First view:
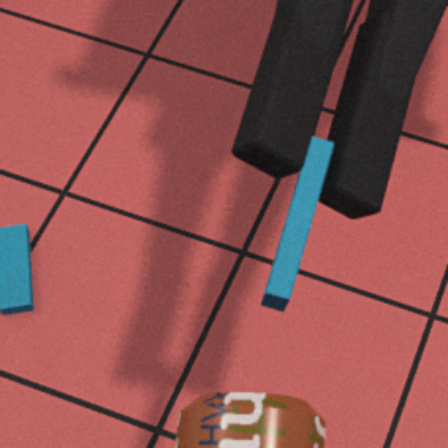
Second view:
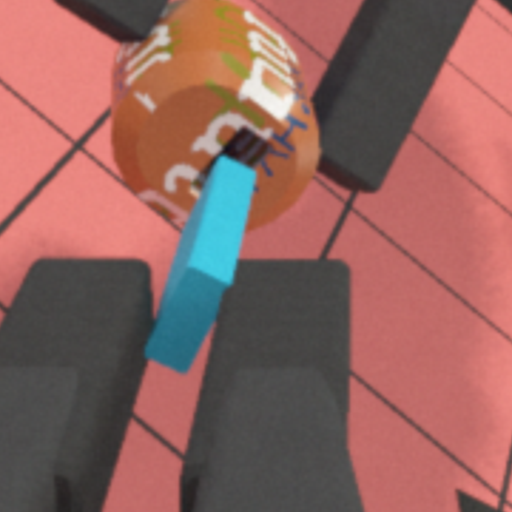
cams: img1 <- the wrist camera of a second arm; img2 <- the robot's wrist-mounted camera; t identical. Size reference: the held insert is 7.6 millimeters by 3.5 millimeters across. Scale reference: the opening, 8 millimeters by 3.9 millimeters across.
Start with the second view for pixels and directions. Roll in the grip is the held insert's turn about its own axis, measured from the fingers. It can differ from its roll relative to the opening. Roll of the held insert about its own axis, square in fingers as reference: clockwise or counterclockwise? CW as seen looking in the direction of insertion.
Clockwise
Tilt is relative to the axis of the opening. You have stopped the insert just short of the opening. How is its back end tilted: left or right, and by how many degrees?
Left, 8°
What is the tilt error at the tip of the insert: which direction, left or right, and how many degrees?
Right, 8°
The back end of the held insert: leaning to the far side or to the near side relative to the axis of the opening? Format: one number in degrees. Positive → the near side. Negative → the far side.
9
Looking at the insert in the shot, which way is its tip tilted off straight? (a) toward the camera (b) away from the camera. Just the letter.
b
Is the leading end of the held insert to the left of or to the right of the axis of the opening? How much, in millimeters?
1.5 mm left
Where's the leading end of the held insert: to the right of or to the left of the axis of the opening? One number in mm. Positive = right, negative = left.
-1.5
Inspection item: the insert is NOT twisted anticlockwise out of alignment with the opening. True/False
False
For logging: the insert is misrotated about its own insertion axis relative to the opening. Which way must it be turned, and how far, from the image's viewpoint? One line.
clockwise 14 degrees
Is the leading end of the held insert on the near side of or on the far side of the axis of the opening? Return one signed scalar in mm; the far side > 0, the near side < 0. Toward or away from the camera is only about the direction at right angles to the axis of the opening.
-4.0
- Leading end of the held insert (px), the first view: (274, 302)
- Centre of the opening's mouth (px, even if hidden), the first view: (240, 402)
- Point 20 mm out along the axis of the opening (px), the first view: (251, 263)
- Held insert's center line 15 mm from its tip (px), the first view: (303, 204)
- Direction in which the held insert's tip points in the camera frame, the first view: [-0.25, 0.92, -0.29]
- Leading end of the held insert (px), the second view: (219, 202)
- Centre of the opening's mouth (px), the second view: (231, 168)
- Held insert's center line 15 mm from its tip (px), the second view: (200, 271)
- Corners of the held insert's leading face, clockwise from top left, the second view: (220, 154), (257, 172), (217, 249), (181, 231)
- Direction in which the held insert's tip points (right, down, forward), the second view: [0.04, -0.20, 0.98]
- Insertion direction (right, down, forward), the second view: [-0.11, -0.33, 0.94]
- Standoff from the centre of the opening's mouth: 13.7 mm
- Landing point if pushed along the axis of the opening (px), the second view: (210, 131)
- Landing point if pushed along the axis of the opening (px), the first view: (267, 400)
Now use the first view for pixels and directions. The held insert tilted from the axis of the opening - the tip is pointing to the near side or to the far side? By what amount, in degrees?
3° to the far side
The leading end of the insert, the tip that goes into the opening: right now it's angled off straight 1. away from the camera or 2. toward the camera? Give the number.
1
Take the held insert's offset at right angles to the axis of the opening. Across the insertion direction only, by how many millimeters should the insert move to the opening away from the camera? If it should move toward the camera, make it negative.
+2.3 mm
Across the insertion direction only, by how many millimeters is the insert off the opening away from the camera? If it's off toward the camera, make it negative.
-2.3 mm
